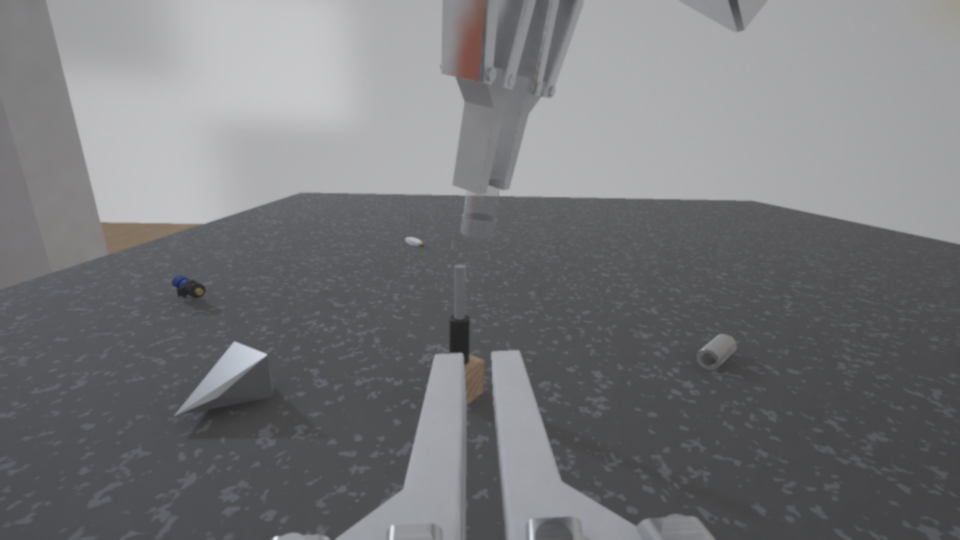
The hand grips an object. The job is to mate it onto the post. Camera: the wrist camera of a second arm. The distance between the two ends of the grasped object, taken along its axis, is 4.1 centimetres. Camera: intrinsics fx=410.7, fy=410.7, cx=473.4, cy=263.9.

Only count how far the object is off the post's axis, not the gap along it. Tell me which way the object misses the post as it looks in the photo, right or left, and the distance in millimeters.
Right, 8 millimeters

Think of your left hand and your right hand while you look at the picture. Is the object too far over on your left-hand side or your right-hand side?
It's too far over on the right-hand side.

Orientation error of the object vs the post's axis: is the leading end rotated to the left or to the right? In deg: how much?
6° left

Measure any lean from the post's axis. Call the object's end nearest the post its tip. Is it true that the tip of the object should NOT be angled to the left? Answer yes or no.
yes

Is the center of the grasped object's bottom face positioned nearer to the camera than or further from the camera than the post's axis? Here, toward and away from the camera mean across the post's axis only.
nearer

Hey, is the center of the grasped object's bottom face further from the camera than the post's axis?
no

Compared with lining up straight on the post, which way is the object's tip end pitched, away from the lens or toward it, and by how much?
Away from the lens, 4°

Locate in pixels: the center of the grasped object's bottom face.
[477, 234]

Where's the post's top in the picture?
[460, 266]

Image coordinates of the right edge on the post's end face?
[465, 266]

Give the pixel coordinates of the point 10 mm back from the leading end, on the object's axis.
[479, 213]

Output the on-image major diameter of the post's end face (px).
11

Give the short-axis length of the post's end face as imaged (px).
3

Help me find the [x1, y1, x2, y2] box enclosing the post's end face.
[454, 264, 465, 267]

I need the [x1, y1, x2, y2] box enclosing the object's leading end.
[460, 229, 493, 239]

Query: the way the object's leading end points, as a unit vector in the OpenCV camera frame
[-0.12, 0.93, 0.35]

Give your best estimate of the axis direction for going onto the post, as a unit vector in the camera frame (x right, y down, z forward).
[-0.02, 0.96, 0.29]

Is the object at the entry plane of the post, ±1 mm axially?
no

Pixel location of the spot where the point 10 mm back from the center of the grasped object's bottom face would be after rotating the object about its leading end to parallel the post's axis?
[477, 213]

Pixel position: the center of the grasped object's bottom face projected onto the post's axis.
[460, 231]
